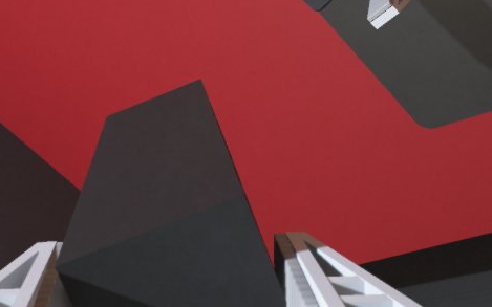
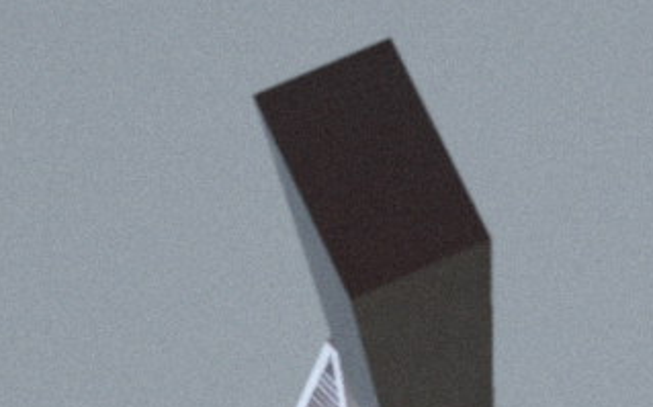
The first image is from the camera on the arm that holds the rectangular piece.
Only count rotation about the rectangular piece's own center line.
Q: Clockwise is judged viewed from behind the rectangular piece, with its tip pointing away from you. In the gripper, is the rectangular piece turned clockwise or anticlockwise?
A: Anticlockwise
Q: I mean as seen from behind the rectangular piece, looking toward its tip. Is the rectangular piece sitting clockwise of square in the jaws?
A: No
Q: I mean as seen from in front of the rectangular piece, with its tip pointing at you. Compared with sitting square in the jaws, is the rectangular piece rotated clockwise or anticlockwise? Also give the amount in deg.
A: 19.5 deg clockwise
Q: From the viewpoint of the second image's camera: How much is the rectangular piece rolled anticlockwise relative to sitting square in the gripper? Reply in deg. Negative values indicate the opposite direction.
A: -19.5
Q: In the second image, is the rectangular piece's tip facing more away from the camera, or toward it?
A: Toward
